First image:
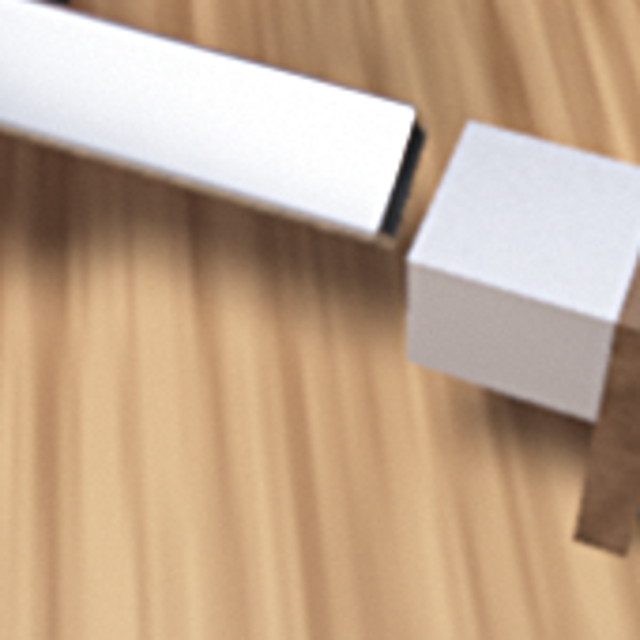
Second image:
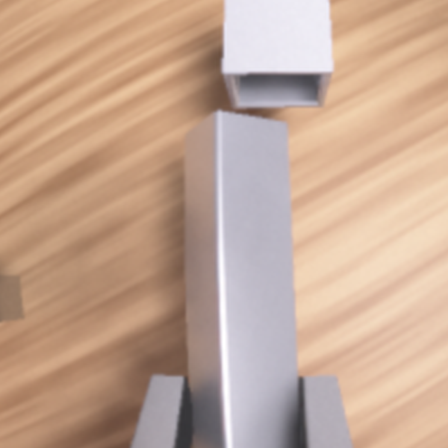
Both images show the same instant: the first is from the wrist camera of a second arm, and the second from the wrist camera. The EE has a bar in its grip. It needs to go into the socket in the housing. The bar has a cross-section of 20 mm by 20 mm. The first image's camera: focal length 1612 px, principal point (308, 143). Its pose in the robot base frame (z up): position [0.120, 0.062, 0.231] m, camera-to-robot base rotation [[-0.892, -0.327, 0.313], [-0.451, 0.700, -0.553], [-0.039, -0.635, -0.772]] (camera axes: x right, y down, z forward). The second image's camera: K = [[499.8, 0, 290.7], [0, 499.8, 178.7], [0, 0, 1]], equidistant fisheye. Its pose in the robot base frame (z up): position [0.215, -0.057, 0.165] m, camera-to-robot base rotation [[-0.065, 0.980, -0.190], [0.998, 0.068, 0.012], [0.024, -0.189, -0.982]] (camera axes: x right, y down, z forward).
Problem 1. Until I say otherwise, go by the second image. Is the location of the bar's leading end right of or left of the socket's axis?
Left

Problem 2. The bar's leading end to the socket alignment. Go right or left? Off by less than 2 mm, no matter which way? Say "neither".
Right

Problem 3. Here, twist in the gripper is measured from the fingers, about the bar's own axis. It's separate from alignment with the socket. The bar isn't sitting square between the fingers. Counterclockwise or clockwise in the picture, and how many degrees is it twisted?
Clockwise, 32°

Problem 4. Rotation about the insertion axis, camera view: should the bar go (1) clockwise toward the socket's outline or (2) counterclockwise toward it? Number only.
2

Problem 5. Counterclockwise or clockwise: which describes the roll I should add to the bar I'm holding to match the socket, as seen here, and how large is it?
Counterclockwise, 32°.

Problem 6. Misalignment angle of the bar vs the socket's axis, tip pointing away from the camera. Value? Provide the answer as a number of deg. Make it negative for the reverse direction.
2

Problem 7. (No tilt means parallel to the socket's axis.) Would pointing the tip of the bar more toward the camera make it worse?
No

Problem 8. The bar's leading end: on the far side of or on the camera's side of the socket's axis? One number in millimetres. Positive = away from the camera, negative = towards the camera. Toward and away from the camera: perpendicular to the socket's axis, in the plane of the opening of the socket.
3

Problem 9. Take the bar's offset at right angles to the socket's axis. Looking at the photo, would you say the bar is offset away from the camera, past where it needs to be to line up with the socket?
Yes
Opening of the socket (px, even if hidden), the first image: (437, 242)
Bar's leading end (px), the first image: (403, 180)
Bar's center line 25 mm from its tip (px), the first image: (245, 134)
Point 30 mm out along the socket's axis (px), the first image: (240, 184)
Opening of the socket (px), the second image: (277, 91)
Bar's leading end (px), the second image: (235, 129)
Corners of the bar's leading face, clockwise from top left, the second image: (183, 135), (215, 110), (290, 123), (250, 144)
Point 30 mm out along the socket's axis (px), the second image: (279, 211)
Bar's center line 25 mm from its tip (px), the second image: (236, 229)
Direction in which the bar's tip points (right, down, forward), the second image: [-0.04, -0.98, 0.22]
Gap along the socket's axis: 9 mm
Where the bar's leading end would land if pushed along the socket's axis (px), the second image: (235, 96)
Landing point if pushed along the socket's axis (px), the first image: (461, 196)
